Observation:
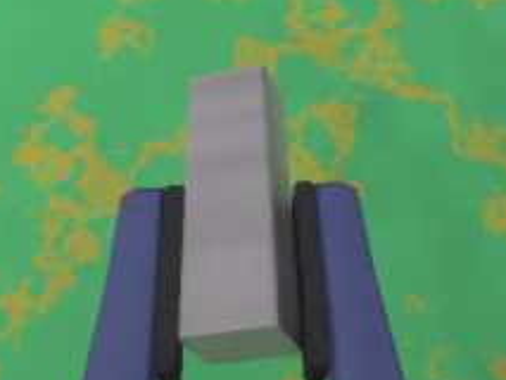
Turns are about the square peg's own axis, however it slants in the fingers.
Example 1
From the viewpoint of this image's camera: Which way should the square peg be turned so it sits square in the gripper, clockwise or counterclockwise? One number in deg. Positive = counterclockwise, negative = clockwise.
-17
